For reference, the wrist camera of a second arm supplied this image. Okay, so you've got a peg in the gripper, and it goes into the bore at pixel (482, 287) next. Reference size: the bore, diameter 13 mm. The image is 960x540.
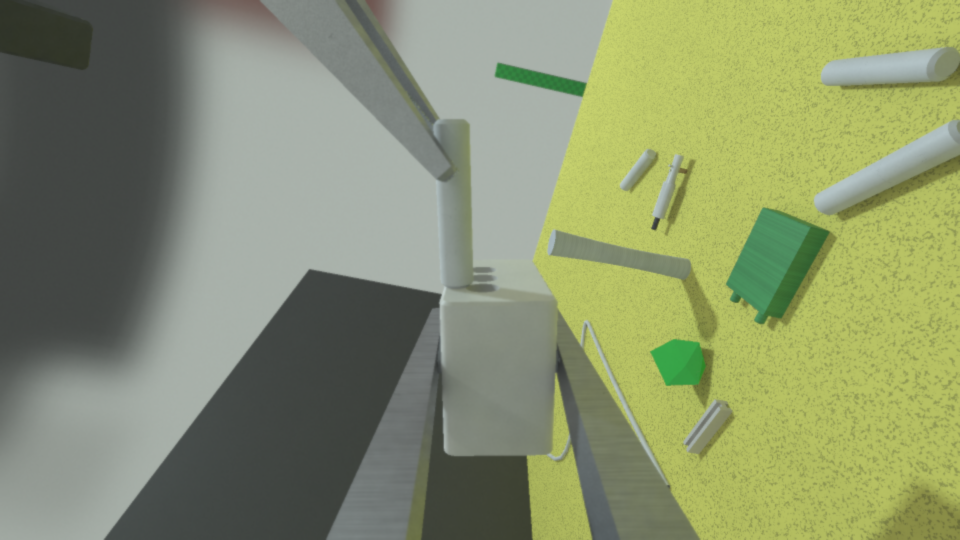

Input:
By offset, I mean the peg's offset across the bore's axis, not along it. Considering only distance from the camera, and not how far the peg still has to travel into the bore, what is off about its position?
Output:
It is too far from the camera
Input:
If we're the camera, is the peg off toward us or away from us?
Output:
away from us
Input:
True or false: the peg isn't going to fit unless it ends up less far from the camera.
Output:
True
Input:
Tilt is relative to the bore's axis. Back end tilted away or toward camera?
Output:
toward
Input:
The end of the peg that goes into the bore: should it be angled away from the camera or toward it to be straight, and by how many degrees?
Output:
Toward the camera, 4°
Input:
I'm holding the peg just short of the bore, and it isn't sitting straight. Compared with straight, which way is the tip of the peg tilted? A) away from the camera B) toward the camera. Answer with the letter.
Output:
A
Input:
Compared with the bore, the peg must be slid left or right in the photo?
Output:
Right
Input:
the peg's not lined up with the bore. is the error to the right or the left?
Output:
to the left
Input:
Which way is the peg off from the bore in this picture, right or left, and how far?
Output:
Left, 10.0 mm
